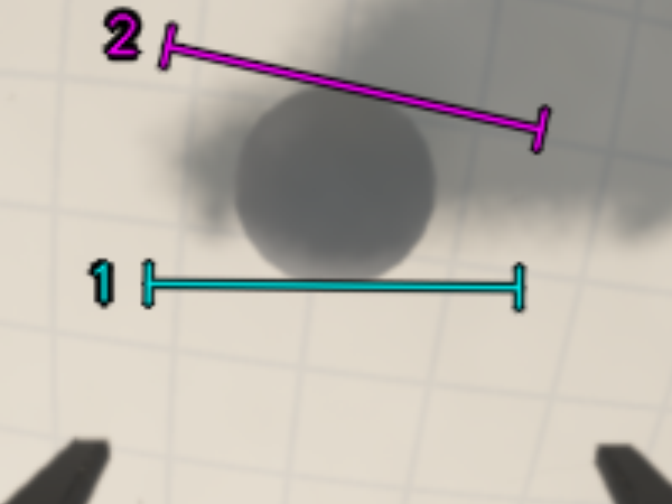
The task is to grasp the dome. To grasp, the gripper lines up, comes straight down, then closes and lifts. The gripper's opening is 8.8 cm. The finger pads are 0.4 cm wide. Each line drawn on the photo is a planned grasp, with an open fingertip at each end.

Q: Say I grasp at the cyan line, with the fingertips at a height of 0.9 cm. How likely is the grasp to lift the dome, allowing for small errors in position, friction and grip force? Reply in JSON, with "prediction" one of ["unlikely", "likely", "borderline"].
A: {"prediction": "unlikely"}
